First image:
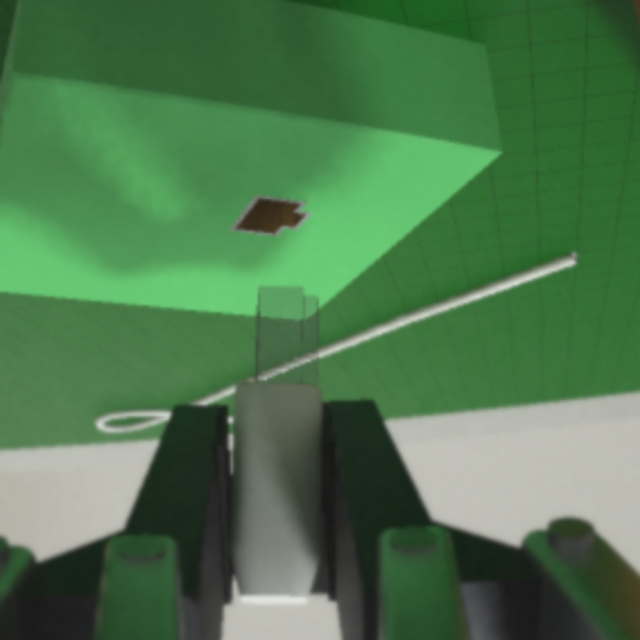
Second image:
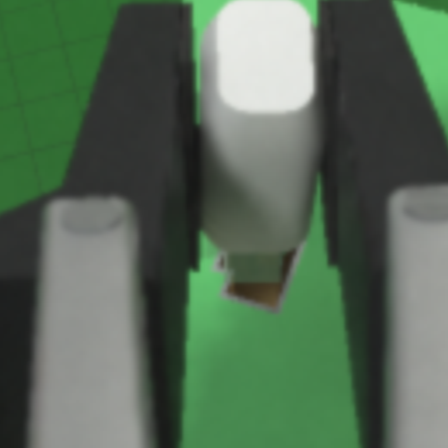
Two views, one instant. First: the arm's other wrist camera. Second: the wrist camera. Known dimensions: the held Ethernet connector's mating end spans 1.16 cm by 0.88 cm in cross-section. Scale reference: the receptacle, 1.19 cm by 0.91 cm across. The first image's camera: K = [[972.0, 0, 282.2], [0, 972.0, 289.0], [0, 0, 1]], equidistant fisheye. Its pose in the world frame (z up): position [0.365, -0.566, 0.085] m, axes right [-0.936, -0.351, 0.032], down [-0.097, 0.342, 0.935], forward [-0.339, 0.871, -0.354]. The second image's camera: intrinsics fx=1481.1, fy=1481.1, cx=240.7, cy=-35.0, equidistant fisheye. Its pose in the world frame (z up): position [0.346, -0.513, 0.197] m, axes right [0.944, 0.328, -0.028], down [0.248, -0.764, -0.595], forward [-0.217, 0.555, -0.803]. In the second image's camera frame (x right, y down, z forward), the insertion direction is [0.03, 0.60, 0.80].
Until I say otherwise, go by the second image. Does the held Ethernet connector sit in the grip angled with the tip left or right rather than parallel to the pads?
Left
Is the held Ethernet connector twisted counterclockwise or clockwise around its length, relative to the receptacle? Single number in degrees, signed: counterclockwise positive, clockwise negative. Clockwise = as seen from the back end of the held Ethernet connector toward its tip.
21
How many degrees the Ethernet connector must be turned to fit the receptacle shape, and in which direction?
21° clockwise
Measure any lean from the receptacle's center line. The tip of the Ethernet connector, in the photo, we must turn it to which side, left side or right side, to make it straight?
right
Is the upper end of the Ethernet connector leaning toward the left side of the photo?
No
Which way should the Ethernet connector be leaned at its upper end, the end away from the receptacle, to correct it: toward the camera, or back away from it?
Back away from it
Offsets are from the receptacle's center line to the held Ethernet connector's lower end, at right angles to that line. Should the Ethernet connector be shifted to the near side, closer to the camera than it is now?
No
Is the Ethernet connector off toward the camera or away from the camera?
toward the camera
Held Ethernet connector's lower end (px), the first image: (281, 300)
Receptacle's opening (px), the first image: (267, 216)
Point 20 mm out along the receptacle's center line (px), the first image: (270, 336)
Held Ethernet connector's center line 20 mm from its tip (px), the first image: (278, 431)
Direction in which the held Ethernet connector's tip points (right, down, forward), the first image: [0.02, -0.92, 0.39]
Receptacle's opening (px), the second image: (265, 261)
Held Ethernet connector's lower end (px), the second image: (250, 239)
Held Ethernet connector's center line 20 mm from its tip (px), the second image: (256, 165)
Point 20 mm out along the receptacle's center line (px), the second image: (262, 191)
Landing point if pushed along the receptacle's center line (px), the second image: (253, 291)
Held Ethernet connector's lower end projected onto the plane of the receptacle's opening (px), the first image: (277, 204)
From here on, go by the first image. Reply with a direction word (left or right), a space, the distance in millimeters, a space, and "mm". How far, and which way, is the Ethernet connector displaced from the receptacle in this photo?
right 2 mm
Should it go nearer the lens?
No
